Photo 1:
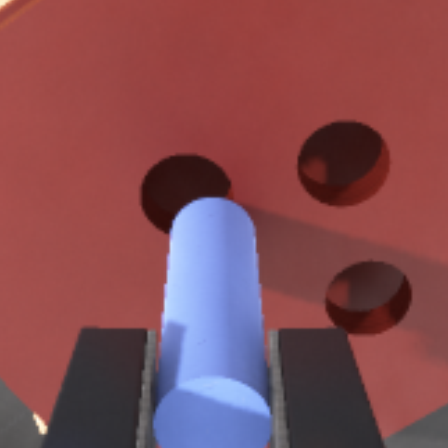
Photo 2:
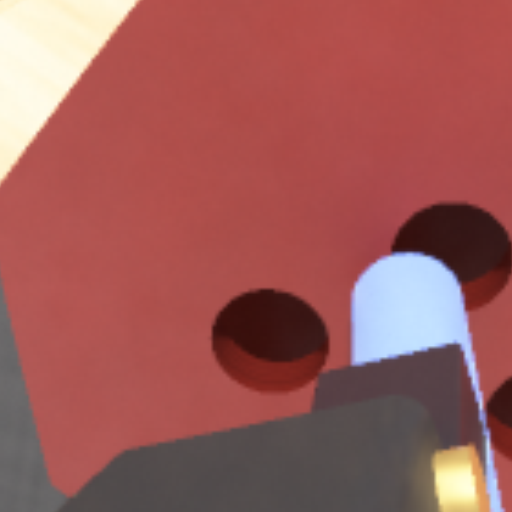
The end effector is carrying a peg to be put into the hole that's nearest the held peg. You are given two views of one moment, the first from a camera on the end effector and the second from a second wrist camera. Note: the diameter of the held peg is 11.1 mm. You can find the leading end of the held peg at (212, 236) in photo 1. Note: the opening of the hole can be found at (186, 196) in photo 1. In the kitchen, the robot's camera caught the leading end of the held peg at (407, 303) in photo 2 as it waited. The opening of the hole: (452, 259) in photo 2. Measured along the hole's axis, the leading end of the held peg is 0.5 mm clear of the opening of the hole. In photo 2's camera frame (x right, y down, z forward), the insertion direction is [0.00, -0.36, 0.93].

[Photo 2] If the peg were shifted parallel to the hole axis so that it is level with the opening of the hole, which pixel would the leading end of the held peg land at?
(407, 301)
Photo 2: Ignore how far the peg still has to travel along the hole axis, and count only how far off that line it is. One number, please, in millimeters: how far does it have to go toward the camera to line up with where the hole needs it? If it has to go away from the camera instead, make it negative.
+5 mm
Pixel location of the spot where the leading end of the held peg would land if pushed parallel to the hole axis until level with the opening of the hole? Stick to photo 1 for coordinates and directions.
(212, 234)
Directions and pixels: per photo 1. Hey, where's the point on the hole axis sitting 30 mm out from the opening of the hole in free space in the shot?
(179, 320)
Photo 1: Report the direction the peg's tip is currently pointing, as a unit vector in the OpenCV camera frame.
[0.00, -0.30, 0.95]
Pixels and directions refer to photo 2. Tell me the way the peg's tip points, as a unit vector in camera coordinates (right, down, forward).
[-0.06, -0.34, 0.94]
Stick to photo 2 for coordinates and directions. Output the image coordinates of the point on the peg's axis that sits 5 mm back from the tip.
(409, 326)
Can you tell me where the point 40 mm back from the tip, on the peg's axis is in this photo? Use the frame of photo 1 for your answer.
(212, 404)
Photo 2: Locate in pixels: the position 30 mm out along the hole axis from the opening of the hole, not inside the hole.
(457, 420)
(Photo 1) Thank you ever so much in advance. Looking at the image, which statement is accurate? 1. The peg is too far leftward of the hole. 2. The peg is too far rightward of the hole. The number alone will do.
2
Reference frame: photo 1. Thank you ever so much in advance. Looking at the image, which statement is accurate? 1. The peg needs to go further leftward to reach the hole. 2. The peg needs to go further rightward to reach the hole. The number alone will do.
1
